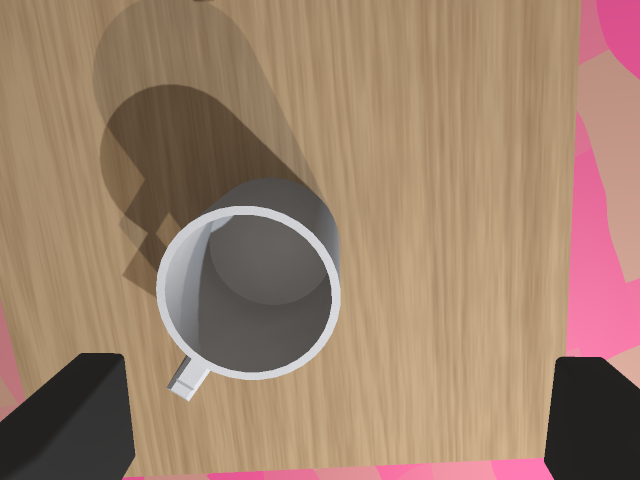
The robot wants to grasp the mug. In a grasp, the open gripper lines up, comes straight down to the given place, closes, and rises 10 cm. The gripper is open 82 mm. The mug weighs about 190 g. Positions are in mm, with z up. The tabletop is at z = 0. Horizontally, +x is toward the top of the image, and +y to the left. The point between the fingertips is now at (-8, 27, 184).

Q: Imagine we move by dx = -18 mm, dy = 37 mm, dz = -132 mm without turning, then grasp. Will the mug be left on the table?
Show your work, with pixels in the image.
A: Open fingertips: (166, 277) and (346, 278)
Their height above the table: 52 mm
Way in: clear.
The fingers overlap it by 27 mm from their tips.
Width at the pads: 73 mm
Once gripped, the pads press on it head-on.
Weight: about 190 g
Center of mass: (256, 272), 4 mm horizontally from the middle of where it's gripped
The pads can hold that.
Answer: No.
